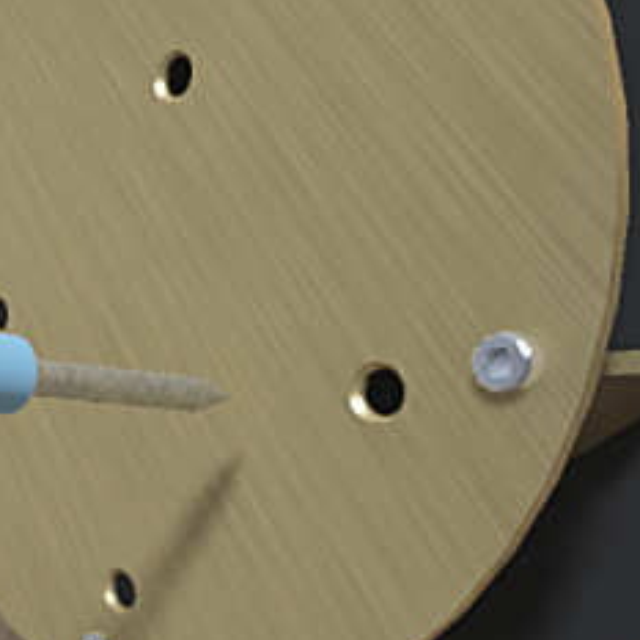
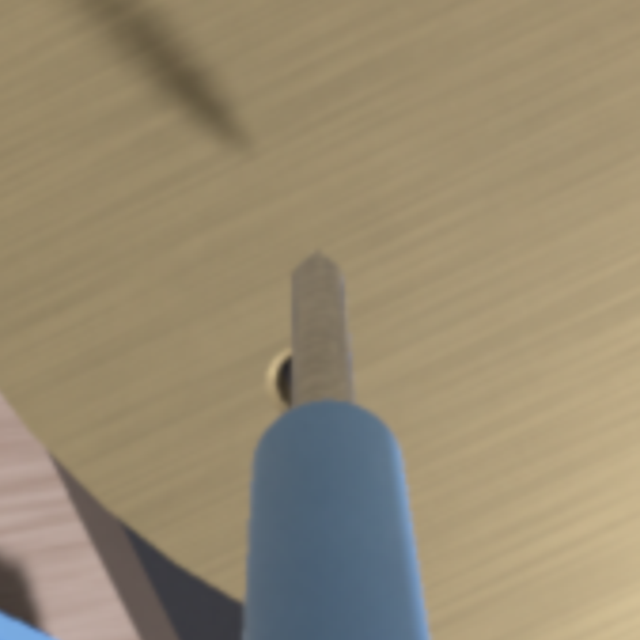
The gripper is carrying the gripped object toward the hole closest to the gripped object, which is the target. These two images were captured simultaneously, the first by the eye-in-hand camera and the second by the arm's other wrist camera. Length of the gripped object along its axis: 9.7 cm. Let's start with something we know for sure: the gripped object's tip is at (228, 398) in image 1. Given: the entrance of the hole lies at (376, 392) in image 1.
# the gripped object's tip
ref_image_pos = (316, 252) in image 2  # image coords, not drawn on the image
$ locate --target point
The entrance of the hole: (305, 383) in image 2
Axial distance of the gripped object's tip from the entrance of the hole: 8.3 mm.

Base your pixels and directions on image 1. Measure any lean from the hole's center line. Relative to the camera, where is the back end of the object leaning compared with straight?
Toward the camera
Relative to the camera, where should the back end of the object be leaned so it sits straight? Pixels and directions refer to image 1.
Away from the camera
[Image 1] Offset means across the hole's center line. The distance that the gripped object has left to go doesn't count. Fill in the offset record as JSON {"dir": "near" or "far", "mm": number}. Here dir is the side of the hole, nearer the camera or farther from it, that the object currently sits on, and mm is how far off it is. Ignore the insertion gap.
{"dir": "far", "mm": 14.5}
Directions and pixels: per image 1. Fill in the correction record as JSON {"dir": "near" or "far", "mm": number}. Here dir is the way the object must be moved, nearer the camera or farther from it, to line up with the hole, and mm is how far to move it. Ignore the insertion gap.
{"dir": "near", "mm": 14.5}
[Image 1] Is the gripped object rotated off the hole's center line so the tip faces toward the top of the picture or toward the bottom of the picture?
Down
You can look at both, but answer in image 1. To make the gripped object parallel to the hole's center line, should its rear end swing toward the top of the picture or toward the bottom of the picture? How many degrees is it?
Down, 6°
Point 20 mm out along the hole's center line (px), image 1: (241, 399)
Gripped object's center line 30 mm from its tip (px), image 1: (57, 380)
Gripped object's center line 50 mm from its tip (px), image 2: (332, 581)
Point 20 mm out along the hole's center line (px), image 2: (285, 455)
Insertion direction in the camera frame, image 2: [0.04, -0.05, 1.00]
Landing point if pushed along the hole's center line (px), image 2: (323, 235)
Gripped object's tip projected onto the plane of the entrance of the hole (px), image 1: (280, 396)
